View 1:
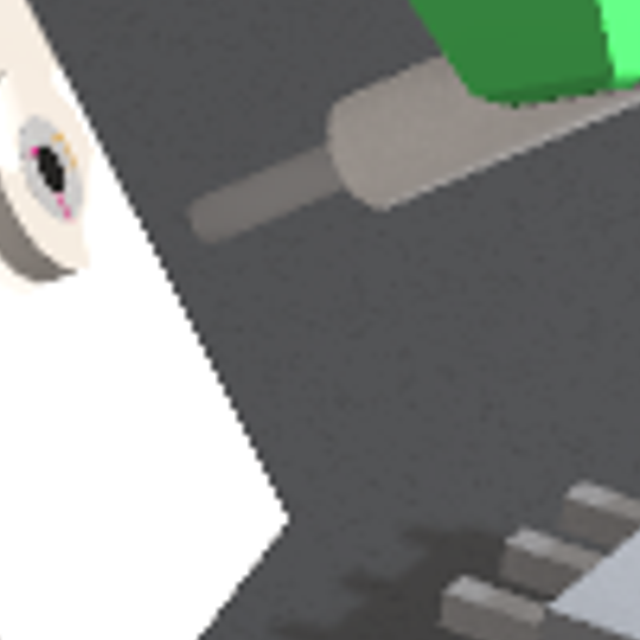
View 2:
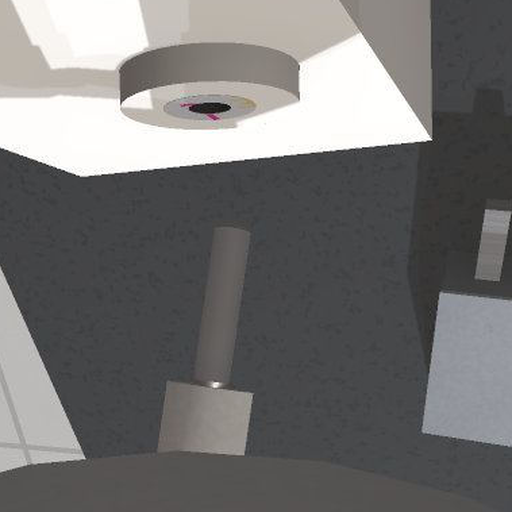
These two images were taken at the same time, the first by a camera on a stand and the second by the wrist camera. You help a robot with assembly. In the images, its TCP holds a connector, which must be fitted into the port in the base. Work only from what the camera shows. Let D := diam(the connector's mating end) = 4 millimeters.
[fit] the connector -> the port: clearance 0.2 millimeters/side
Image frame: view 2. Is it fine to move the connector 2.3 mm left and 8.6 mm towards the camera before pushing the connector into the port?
Not yet. Swing the connector's tail end 9.1 degrees right, pivoting on its leading end. Then make that move, and slide it straight in.
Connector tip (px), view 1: (199, 223)
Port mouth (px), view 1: (50, 169)
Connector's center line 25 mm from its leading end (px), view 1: (433, 123)
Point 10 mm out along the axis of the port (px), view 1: (149, 129)
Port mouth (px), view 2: (209, 107)
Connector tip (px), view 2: (233, 225)
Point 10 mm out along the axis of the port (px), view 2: (211, 207)
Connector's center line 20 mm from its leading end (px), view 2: (207, 404)
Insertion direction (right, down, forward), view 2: [-0.02, -1.00, -0.01]
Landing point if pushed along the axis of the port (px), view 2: (231, 128)
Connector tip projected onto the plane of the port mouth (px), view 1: (93, 264)
